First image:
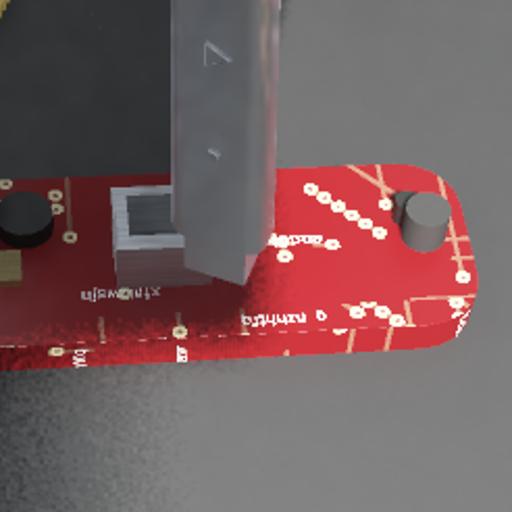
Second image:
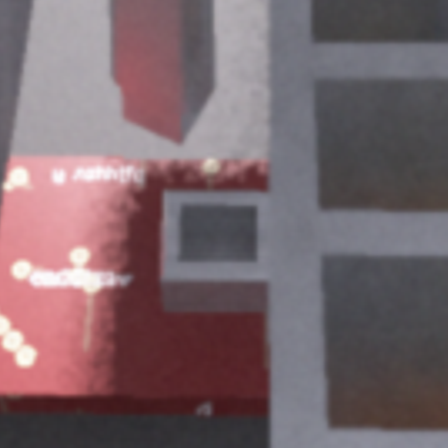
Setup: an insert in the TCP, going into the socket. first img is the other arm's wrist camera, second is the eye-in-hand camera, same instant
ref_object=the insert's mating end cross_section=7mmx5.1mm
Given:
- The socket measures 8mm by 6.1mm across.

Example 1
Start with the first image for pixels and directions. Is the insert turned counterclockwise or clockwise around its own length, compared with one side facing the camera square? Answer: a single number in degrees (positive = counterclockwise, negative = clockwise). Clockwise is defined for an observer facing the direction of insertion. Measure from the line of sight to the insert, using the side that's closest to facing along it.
-20

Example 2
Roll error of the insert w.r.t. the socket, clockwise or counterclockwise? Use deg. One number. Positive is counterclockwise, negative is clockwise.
-26

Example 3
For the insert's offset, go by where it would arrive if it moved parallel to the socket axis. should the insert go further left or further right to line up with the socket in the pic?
further left

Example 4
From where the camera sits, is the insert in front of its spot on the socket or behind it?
in front

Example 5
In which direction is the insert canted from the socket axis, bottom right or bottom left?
right

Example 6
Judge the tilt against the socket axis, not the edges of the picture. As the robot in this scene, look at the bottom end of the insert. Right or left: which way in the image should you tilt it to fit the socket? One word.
left

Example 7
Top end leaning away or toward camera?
toward
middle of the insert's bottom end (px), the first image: (222, 259)
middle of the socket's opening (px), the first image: (162, 214)
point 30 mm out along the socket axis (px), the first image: (165, 10)
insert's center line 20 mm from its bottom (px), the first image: (224, 138)
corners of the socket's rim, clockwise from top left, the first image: (126, 195), (194, 192), (198, 232), (129, 235)
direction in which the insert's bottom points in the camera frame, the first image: [-0.01, 0.48, 0.88]
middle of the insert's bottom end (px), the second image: (163, 114)
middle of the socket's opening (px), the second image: (218, 233)
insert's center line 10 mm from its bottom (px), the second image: (162, 56)
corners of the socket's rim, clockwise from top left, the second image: (180, 204), (257, 205), (257, 262), (177, 261)
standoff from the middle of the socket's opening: 0.4 cm
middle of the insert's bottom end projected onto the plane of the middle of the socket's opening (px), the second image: (166, 136)
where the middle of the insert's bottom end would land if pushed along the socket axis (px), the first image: (220, 284)
